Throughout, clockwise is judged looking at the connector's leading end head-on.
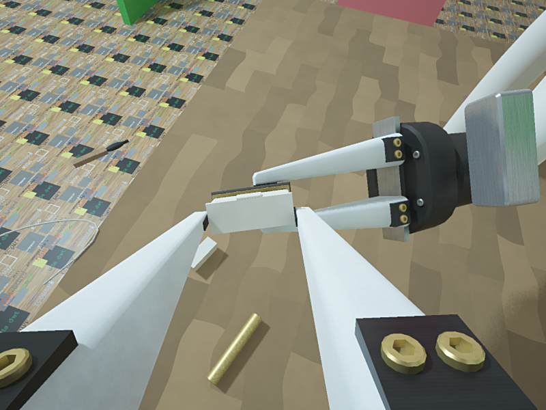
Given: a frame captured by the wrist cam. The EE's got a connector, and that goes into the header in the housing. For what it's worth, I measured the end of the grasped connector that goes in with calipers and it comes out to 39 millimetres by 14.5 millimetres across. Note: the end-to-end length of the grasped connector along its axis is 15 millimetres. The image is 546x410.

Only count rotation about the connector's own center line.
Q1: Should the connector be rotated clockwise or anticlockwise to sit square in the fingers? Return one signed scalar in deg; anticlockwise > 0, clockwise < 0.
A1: 5

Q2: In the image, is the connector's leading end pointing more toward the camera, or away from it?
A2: Away
